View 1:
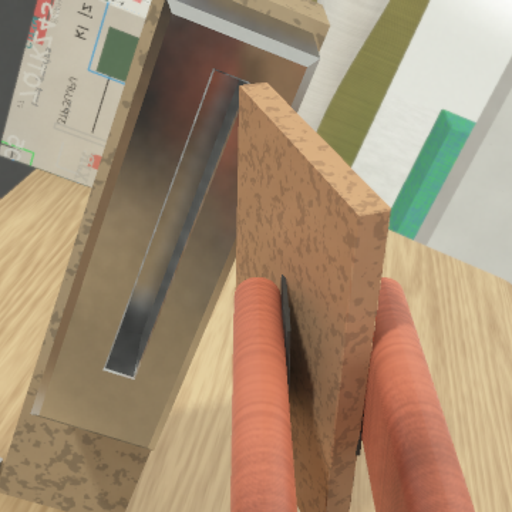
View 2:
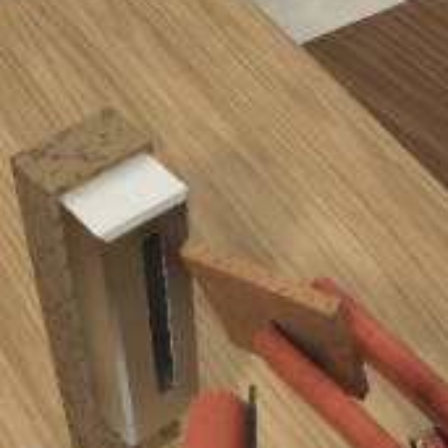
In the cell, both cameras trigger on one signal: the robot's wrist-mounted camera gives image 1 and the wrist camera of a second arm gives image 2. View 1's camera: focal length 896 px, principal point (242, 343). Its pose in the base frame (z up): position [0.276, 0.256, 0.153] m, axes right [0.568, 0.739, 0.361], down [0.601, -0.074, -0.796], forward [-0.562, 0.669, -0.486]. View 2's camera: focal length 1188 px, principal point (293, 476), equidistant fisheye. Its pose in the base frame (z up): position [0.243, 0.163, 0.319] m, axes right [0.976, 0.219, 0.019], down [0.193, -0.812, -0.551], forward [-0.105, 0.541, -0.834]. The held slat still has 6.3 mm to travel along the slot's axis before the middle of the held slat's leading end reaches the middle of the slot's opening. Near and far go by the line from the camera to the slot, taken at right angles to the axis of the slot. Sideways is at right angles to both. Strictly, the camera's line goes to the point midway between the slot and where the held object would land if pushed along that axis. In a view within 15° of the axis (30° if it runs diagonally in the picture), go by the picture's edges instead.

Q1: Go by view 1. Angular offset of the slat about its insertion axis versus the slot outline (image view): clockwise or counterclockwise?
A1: counterclockwise

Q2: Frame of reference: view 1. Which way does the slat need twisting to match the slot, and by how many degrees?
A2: Clockwise, 21.2°

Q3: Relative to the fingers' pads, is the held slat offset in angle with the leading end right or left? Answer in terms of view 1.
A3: Left

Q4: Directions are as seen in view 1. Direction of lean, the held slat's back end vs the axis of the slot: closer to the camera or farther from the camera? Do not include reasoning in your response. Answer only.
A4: Farther

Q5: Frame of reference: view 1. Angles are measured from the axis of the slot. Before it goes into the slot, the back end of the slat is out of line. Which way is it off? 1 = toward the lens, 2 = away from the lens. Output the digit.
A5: 2

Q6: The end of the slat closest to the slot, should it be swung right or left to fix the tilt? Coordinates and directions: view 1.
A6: It should be swung right.

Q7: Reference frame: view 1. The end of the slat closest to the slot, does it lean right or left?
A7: It leans left.

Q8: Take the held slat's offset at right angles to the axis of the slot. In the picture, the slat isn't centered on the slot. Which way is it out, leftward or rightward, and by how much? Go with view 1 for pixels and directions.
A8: Rightward, 13.6 mm

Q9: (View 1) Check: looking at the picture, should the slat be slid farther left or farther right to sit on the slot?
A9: Farther left

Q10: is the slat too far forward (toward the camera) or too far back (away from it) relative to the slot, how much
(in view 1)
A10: too far forward, 1.7 mm
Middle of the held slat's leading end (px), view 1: (247, 252)
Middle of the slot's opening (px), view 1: (170, 239)
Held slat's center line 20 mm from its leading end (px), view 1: (292, 318)
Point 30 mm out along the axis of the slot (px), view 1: (155, 325)
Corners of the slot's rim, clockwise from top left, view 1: (214, 70), (247, 83), (133, 378), (105, 369)
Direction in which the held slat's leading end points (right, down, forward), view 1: [-0.34, -0.58, 0.74]
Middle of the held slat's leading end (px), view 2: (212, 296)
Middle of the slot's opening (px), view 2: (159, 319)
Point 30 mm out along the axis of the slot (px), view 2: (230, 390)
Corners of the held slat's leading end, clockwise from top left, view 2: (187, 238), (241, 332), (233, 345), (178, 253)
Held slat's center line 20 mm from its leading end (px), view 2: (280, 324)
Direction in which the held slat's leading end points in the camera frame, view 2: [-0.87, -0.40, 0.27]
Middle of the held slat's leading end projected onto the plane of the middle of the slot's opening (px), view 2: (197, 282)
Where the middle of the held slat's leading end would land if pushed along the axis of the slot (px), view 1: (247, 236)

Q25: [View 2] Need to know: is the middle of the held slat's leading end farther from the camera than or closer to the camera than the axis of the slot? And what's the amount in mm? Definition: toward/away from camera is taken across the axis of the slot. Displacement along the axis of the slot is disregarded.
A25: 0.7 mm farther

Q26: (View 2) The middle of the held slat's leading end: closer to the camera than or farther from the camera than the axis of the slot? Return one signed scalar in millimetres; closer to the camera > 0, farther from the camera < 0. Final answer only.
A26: -0.7
